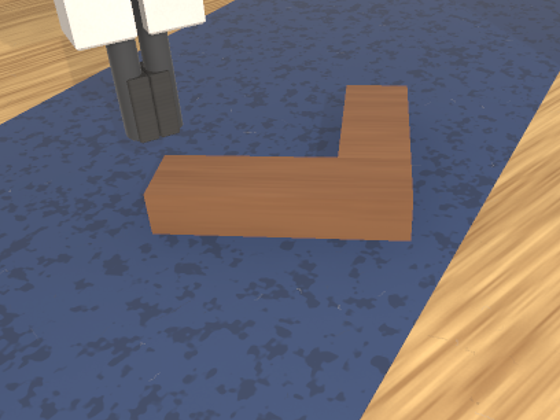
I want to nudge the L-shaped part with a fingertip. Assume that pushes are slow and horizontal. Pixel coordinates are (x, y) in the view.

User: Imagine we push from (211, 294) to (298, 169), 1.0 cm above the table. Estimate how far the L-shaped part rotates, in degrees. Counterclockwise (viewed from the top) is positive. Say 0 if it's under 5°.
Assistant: -13
